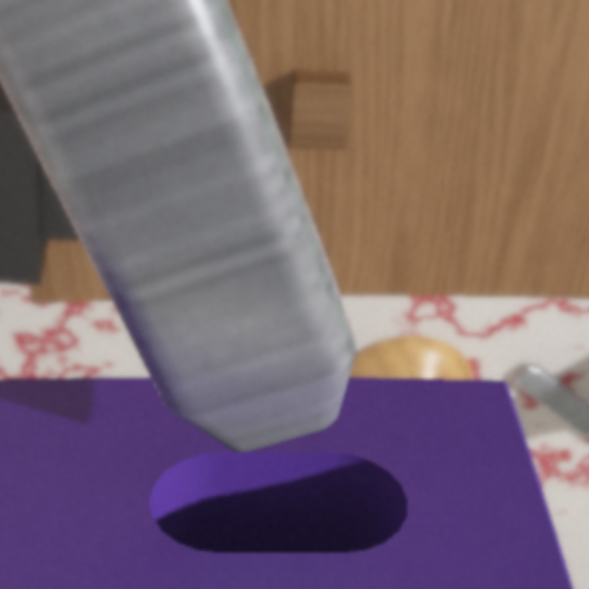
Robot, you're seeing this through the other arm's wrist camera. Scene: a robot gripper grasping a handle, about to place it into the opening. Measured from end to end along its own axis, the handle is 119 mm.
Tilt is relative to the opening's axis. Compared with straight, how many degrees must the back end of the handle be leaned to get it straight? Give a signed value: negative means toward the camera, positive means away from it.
-2°
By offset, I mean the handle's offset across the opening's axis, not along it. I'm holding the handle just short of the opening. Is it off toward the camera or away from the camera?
It's off away from the camera.
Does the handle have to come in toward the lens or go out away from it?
in
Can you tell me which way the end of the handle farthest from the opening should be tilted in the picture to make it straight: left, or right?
Right
